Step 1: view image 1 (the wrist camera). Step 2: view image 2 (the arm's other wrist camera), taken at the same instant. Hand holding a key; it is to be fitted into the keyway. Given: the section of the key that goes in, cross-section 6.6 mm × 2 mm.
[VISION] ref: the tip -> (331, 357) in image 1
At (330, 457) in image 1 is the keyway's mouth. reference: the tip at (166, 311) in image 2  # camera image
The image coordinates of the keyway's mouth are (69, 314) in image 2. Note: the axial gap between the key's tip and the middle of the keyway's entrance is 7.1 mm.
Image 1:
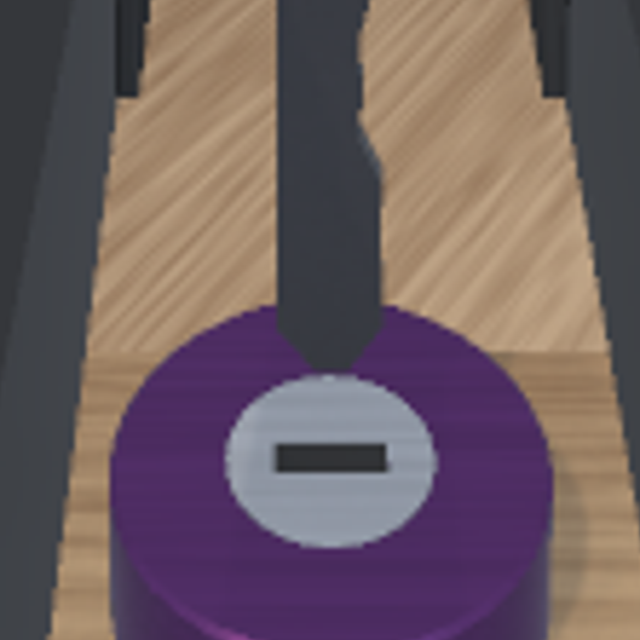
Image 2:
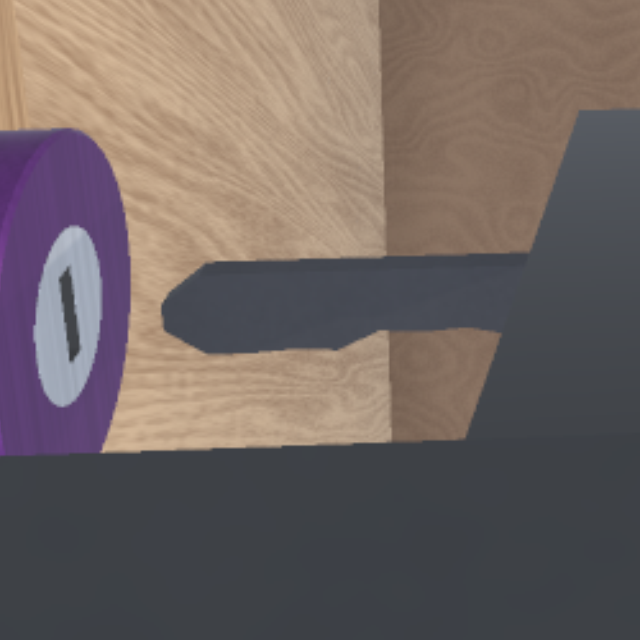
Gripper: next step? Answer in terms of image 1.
It's lined up and straight, so push it straight in.
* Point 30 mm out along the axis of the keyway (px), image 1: (331, 16)
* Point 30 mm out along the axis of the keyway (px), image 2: (479, 299)
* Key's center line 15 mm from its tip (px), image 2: (371, 305)
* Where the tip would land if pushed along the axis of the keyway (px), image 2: (69, 315)
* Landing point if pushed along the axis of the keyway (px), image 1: (330, 457)
